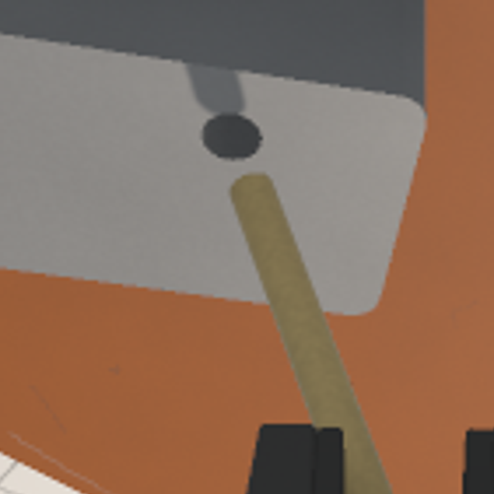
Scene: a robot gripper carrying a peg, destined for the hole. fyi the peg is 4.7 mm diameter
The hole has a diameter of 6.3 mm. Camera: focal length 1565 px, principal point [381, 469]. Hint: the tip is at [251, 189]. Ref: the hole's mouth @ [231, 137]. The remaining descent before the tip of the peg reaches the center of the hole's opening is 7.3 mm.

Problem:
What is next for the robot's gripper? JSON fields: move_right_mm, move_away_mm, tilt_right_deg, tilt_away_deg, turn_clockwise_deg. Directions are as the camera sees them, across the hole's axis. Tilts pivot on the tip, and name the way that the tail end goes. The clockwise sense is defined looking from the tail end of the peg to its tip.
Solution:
{"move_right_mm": -2.5, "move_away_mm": -0.2, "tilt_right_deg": -19, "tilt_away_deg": -1, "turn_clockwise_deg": 0}
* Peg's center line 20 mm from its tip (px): [306, 335]
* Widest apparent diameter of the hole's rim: 61 px
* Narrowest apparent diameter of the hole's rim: 46 px
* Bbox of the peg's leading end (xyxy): [229, 172, 273, 206]
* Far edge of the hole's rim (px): [229, 159]
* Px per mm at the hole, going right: 9.6
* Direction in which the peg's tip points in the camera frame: [-0.31, -0.79, 0.53]
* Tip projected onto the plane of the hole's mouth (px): [255, 141]
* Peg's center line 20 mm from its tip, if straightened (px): [238, 335]
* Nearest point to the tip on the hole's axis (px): [226, 185]
